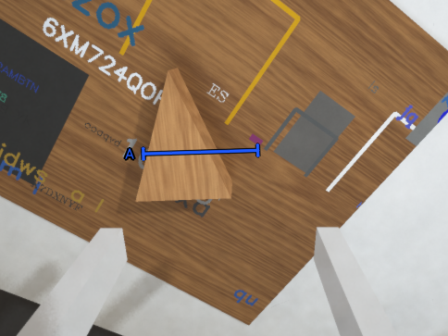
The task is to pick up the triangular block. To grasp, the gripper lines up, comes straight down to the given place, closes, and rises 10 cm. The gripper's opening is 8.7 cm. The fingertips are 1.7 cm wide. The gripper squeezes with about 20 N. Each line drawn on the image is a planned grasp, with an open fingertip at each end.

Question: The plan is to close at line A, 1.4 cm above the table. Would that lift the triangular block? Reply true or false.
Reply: true
